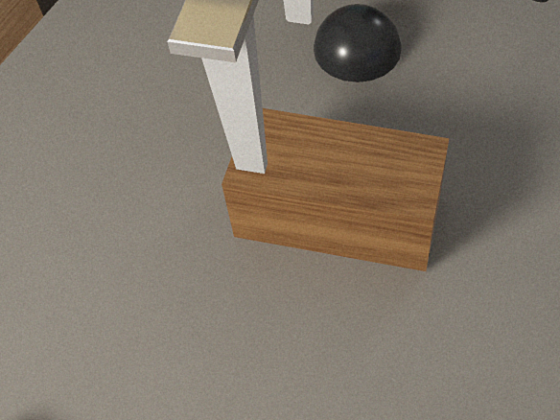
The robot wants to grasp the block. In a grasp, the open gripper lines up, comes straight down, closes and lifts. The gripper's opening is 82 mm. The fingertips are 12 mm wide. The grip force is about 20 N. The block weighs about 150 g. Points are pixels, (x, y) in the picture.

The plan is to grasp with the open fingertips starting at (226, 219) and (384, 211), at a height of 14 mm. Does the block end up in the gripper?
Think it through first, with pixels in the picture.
Way in: a finger hits the block at (393, 165).
Answer: No.
